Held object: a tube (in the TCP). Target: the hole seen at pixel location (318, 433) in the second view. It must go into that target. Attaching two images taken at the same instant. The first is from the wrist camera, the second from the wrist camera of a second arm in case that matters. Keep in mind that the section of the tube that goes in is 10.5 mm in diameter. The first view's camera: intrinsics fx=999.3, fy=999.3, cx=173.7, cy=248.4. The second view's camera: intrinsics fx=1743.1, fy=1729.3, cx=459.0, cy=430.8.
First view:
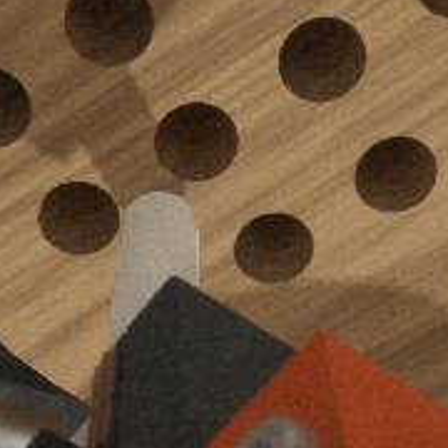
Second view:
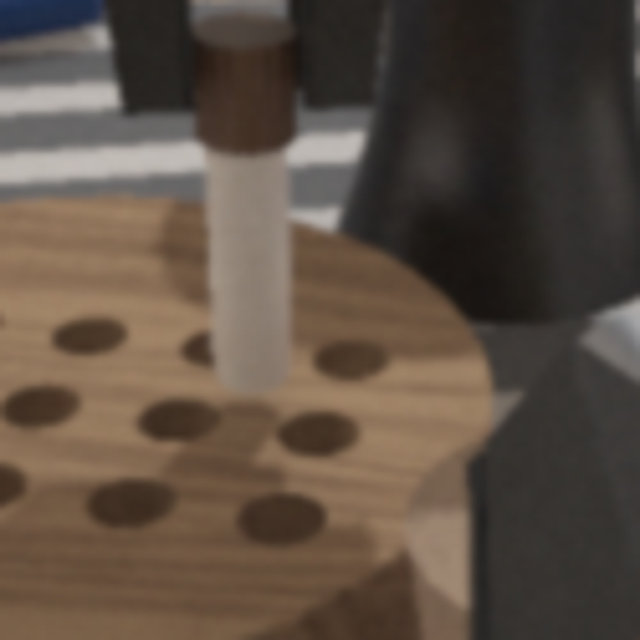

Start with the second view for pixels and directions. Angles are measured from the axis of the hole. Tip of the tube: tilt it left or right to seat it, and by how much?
Right by 2°
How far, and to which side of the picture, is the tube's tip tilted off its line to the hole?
2° to the left
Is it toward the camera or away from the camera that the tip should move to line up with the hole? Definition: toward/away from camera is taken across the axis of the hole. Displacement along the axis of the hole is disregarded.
toward
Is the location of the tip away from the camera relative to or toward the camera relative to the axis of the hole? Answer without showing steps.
away
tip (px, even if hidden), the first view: (159, 223)
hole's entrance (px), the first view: (78, 219)
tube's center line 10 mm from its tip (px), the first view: (158, 259)
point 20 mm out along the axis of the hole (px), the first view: (68, 289)
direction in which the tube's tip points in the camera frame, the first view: [0.00, -0.49, 0.87]
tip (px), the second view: (252, 376)
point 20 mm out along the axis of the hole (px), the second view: (312, 307)
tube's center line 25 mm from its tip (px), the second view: (248, 214)
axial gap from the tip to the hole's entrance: 0.0052 m
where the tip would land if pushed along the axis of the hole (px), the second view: (255, 407)
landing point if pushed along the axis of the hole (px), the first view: (159, 206)
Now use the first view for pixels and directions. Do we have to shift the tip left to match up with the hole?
yes
